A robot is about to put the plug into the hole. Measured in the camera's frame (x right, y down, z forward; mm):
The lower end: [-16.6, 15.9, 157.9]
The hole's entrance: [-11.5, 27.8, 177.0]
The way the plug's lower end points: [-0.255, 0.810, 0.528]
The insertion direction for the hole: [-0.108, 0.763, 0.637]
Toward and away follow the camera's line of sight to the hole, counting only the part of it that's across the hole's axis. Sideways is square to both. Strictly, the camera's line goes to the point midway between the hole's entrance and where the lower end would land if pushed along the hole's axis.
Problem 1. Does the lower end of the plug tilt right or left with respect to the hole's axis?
Left

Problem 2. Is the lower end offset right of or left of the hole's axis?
Left

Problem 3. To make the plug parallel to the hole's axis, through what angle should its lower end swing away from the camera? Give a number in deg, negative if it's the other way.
7

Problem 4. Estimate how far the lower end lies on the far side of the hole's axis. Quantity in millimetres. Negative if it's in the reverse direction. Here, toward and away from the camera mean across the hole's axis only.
-7.0
